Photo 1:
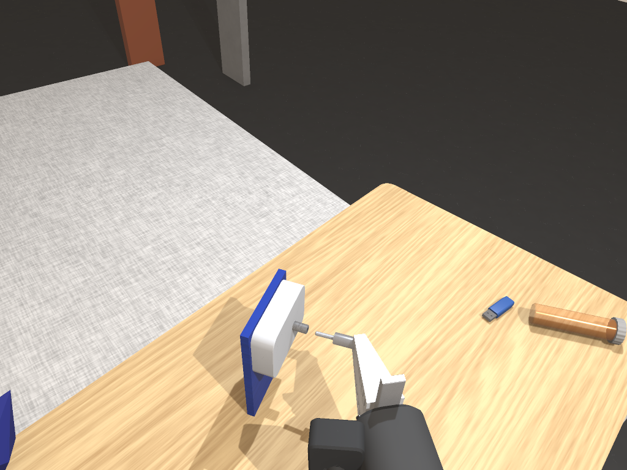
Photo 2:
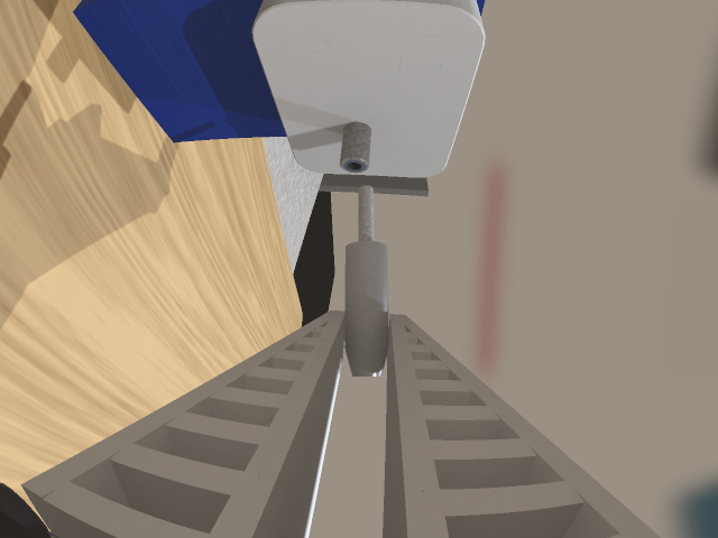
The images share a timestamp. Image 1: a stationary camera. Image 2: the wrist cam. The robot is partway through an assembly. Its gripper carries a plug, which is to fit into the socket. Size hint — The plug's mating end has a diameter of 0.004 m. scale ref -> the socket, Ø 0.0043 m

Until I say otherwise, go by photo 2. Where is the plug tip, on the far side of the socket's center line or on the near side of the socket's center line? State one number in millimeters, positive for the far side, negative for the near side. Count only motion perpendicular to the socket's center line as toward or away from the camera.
-4
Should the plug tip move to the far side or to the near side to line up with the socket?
far side
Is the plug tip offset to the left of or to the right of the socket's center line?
right
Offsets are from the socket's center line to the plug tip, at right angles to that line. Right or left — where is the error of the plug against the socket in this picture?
Right
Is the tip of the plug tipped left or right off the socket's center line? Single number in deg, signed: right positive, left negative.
-4
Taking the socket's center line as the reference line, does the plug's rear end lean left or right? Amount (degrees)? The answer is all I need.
right, 4°
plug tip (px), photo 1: (315, 333)
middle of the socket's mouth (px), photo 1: (307, 329)
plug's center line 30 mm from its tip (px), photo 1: (347, 341)
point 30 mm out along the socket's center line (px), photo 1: (338, 339)
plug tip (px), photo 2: (365, 186)
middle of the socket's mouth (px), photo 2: (354, 166)
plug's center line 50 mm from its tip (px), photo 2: (366, 373)
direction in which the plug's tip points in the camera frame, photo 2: [0.00, -0.97, 0.26]
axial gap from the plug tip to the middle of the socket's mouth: 9 mm
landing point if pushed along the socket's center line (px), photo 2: (367, 159)
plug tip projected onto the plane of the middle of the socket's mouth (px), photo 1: (306, 330)
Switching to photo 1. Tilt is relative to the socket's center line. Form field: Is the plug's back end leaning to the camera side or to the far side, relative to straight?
The back end leans 3° to the camera side.
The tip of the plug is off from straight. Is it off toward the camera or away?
away
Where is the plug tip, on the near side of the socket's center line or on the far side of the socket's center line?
near side
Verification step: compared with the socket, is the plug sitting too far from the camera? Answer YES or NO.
NO
